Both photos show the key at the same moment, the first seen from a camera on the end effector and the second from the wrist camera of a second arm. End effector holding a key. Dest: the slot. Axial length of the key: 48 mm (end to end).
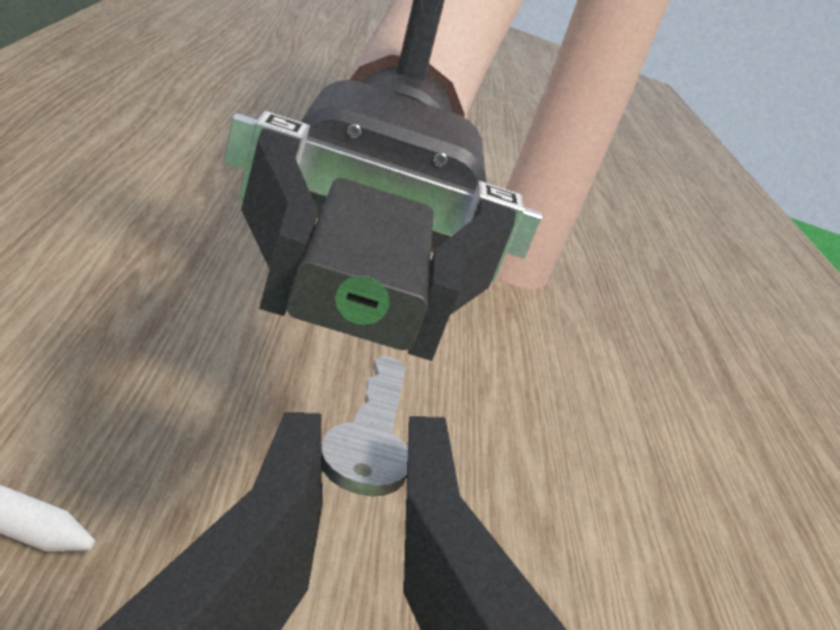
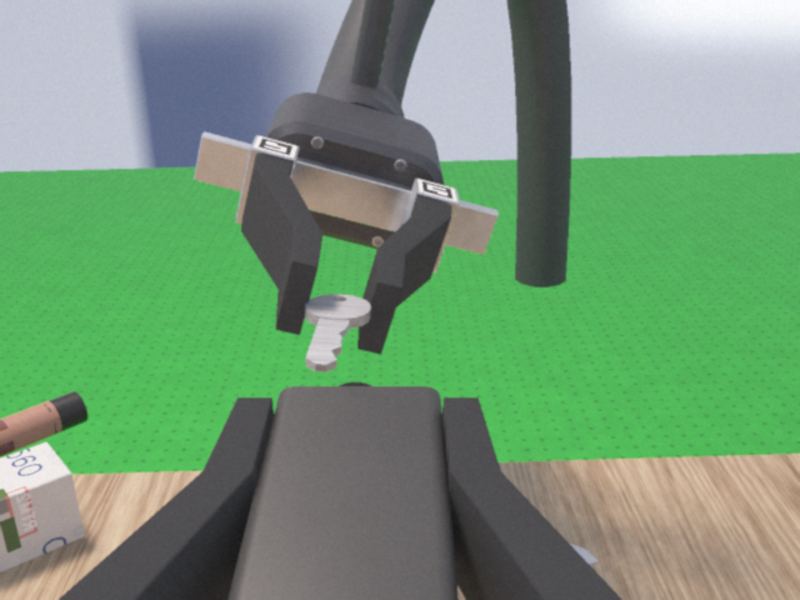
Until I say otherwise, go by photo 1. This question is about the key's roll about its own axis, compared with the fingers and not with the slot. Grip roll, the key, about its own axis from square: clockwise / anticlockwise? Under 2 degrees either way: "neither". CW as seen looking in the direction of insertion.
Clockwise
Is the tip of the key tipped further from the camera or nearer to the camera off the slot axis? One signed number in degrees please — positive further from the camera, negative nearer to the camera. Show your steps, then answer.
If it were straight, the key would be seen about 30° from end-on
It's seen about 33° from end-on
Its tail end leans 33 - 30 = 3° further from the camera, so its tip points nearer to the camera
=> -3
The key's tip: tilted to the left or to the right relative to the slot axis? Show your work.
Tip at (389, 360)
30 mm back along its center line: (371, 433)
If it were straight, that would be at (379, 428)
The difference has a component of 7.2 px to the left
At about 4.56 px/mm, that's 7.2 / 4.56 = 1.6 mm
Its tail end leans asin(1.6 / 30) = 3° that way, so its tip points to the right
=> Right
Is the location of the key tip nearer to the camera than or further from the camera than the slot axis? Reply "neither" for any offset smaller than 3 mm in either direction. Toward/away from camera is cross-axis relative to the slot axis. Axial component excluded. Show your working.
Photo 1: tip at (389, 360), slot at (362, 300)
Photo 2: tip at (320, 368), slot at (355, 409)
Let g be the gap along the axis, d the offset away from photo 1's camera, and s the offset to the right in photo 1
s ≈ 9.6 mm
In photo 1 it looks 13.1 mm out along the axis: 0.44 g + 0.9 d - 0.04 s = 13.1
In photo 2 it looks 9.7 mm out along the axis: 0.54 g - 0.84 d + 0.03 s = 9.7
Solving: g = 23.1 mm, d = 3.7 mm
=> Further
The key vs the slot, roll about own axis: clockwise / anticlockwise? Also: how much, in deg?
Anticlockwise, 3 degrees
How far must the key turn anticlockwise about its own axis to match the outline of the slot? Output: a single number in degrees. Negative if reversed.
-3
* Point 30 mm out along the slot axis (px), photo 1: (350, 354)
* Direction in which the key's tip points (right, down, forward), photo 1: [0.10, -0.49, 0.86]
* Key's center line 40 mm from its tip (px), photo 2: (338, 309)
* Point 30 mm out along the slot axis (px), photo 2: (361, 346)
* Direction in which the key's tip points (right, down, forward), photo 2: [-0.04, 0.36, -0.93]
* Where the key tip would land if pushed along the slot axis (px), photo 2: (312, 418)
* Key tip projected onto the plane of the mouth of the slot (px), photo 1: (395, 318)
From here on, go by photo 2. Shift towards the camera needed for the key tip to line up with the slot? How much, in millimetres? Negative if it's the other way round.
3.8
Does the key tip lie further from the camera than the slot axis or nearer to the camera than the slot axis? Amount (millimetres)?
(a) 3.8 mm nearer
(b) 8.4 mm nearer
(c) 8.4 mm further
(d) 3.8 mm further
d
